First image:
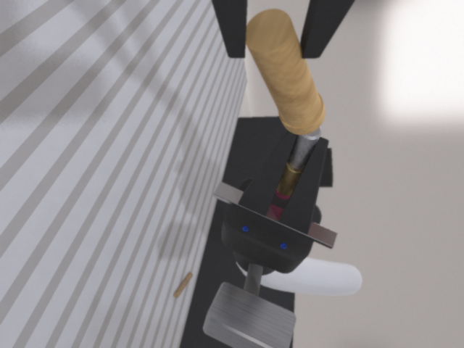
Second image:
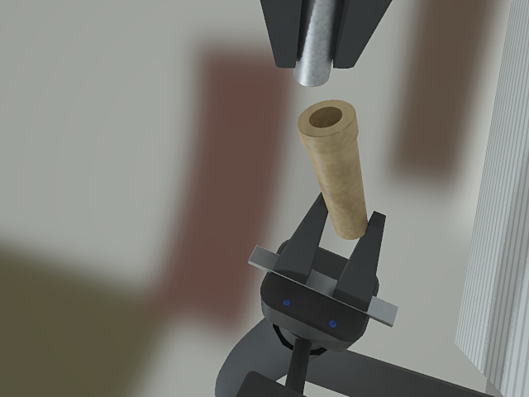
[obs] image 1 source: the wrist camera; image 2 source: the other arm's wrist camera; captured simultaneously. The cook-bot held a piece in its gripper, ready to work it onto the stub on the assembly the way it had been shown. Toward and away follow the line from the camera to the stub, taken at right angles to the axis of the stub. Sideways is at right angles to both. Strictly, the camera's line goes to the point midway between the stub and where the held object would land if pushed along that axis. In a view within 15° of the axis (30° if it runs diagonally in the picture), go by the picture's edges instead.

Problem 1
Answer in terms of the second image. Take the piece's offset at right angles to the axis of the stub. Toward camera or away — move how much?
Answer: 2.3 mm away from the camera.
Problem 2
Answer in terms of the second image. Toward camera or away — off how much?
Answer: 2.3 mm toward the camera.
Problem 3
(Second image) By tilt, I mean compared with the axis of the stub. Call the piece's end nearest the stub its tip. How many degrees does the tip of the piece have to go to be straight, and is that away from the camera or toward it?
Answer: 11°, toward the camera
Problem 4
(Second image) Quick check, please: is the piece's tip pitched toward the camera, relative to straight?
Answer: No
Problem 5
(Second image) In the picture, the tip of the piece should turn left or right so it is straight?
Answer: right
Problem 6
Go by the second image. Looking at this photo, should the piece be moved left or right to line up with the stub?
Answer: It should be moved left.
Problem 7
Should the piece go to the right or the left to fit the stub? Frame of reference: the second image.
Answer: It should go to the left.
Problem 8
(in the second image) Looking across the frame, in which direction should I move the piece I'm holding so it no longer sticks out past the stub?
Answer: To the left.
